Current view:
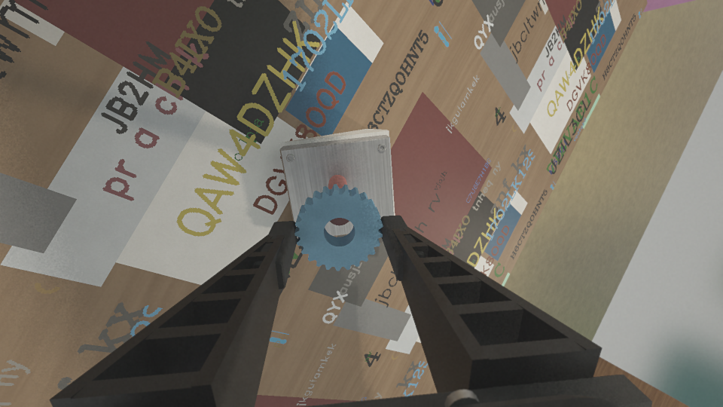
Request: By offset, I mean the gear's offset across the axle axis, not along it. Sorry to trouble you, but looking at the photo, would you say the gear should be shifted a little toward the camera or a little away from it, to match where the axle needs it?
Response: toward

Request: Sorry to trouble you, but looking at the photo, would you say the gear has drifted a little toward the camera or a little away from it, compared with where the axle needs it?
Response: away

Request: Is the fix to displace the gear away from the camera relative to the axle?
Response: No
